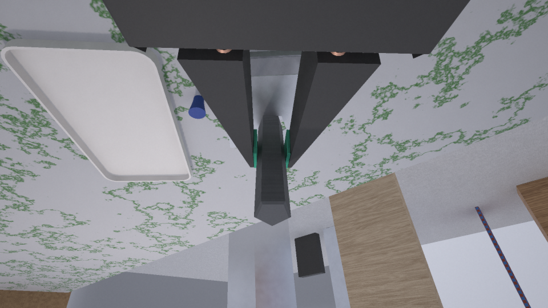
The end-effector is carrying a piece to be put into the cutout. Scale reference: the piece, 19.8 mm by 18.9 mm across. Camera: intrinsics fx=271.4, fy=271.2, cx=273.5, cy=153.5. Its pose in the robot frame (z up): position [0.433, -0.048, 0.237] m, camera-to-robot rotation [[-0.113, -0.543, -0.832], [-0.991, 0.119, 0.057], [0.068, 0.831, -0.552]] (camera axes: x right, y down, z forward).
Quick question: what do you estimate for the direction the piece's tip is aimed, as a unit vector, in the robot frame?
[-0.37, 0.00, -0.93]

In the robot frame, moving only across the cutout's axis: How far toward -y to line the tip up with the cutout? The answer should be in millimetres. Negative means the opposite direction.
2.8

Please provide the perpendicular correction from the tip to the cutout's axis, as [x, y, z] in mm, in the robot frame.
[-2.7, -2.8, 0.9]

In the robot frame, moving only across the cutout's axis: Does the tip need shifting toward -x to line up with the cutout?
yes

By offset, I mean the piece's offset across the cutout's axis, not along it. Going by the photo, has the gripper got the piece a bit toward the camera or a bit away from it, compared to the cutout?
A bit toward the camera, 2.8 mm.

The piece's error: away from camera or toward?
Toward the camera.

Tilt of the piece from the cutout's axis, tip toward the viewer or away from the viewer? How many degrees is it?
0 degrees

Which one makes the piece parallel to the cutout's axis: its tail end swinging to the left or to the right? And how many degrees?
2 degrees right

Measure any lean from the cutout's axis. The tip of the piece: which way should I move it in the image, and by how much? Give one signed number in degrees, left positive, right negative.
2°

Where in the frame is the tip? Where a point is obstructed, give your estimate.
x=270, y=124

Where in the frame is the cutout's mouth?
x=274, y=125

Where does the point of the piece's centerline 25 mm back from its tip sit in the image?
x=270, y=140

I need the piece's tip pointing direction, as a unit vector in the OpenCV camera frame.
[-0.02, -0.57, 0.82]

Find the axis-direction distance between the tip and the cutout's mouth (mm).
1.7

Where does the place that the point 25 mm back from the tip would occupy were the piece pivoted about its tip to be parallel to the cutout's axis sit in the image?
x=272, y=140

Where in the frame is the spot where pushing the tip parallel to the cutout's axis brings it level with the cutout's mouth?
x=270, y=123
